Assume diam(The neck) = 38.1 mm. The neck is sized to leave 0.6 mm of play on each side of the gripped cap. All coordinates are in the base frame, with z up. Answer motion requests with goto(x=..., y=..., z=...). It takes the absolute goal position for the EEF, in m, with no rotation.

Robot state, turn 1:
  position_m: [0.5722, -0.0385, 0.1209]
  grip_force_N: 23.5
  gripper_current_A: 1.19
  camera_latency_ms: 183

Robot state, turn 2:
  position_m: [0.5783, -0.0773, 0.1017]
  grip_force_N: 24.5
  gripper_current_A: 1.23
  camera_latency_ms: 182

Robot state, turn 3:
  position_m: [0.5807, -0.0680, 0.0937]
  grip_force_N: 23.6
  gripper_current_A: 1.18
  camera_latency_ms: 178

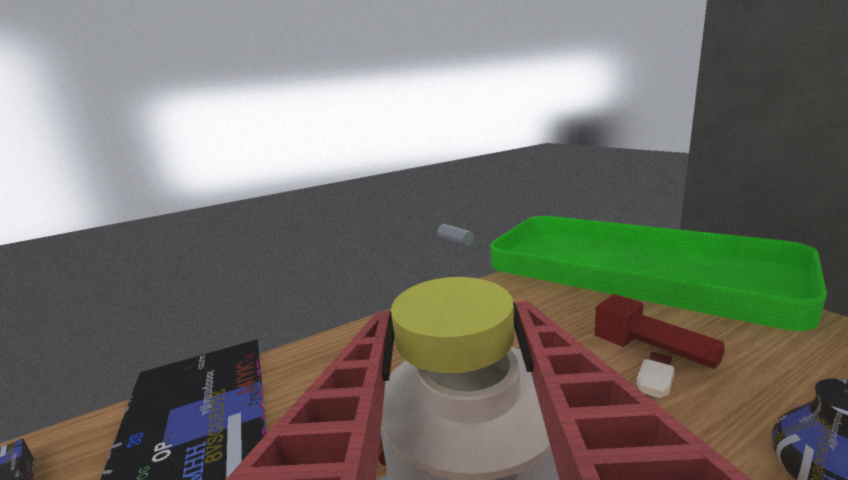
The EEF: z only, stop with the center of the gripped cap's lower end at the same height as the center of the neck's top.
goto(x=0.5807, y=-0.0680, z=0.0827)

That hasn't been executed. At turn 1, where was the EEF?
[0.5722, -0.0385, 0.1209]

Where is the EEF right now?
[0.5807, -0.0680, 0.0937]

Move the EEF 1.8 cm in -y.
goto(x=0.5807, y=-0.0860, z=0.0937)
